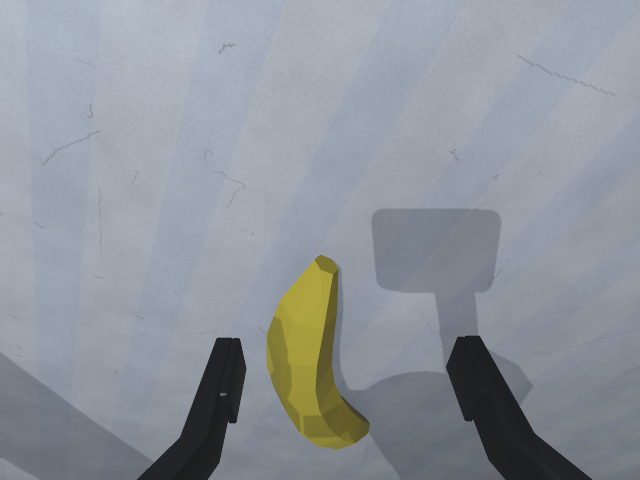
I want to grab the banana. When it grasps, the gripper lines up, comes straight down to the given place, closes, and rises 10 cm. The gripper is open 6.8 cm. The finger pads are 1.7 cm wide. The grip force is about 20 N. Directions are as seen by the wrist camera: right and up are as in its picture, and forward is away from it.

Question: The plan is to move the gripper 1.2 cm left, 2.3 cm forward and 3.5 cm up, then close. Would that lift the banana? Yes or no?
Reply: No

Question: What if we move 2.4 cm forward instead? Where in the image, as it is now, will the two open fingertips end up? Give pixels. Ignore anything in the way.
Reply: (257, 332) and (427, 331)

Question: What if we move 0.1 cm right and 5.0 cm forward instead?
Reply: (270, 317) and (411, 316)

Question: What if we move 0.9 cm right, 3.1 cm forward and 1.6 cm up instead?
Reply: (281, 289) and (441, 288)

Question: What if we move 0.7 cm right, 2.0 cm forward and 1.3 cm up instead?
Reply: (273, 301) and (449, 300)

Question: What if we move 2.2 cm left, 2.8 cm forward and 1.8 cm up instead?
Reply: (204, 286) and (370, 285)

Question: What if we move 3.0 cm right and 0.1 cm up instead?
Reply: (336, 350) and (542, 349)
